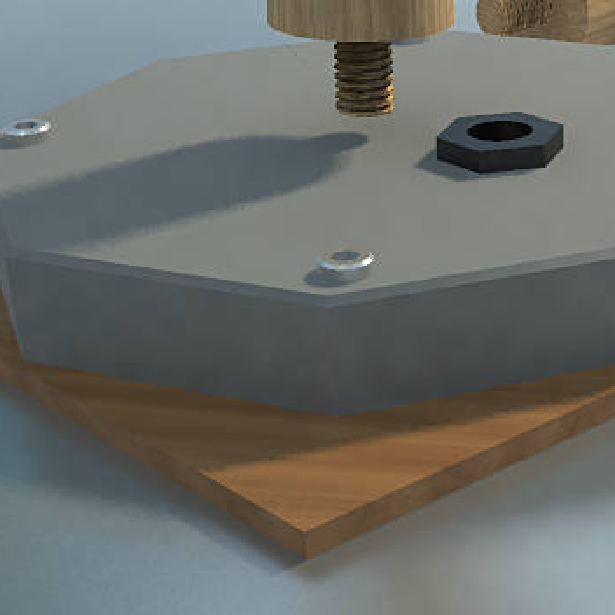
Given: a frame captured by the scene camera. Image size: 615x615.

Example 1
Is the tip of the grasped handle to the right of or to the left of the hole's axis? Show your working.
Bottom at (365, 109), hole at (499, 130)
Gap along the axis ≈ 0.3 mm
Pushed straight in, it lands at (365, 112)
Its miss has a component of 133.1 px to the left
Scale that way ≈ 7.61 px/mm
Offset = 133.1 / 7.61 = 17.5 mm
Final answer: left
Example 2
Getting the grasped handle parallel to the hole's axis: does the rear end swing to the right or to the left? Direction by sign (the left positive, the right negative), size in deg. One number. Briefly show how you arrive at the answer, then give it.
Bottom at (365, 109)
10 mm back along its center line: (362, 35)
If it were straight, that would be at (358, 35)
The difference has a component of 3.3 px to the right
At about 7.65 px/mm, that's 3.3 / 7.65 = 0.4 mm
Its rear end leans asin(0.4 / 10) = 2° that way, so its bottom points to the left
Final answer: 2
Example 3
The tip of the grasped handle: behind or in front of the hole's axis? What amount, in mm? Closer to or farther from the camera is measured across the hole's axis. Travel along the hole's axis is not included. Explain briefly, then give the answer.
Bottom at (365, 109), hole at (499, 130)
Gap along the axis ≈ 0.3 mm
Pushed straight in, it lands at (365, 112)
Its miss has a component of 25.3 px away from the viewer
Scale that way ≈ 2.3 px/mm
Offset = 25.3 / 2.3 = 11.0 mm
Final answer: behind, 11.0 mm
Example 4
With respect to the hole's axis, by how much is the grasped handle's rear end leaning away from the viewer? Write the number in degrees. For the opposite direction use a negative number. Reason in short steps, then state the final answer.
Bottom at (365, 109)
10 mm back along its center line: (362, 35)
If it were straight, that would be at (358, 35)
The difference has a component of 0.6 px away from the viewer
At about 1.99 px/mm, that's 0.6 / 1.99 = 0.3 mm
Its rear end leans asin(0.3 / 10) = 2° that way, so its bottom points toward the viewer
Final answer: 2
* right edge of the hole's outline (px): (532, 129)
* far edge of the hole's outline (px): (498, 120)
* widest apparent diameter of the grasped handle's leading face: 58 px
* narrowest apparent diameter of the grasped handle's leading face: 15 px
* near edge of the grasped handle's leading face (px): (364, 117)
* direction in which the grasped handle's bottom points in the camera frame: [-0.02, 0.90, 0.43]
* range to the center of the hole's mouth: 24.2 cm
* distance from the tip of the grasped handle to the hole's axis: 20.7 mm
